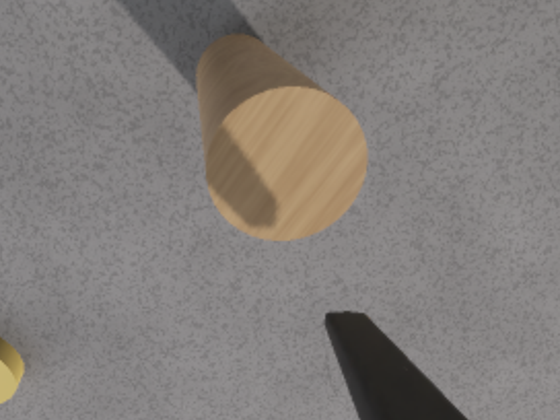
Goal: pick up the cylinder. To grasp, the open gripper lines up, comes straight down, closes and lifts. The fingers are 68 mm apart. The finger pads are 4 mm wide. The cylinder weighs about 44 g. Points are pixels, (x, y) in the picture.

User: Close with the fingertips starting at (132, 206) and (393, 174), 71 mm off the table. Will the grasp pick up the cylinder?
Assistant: No.
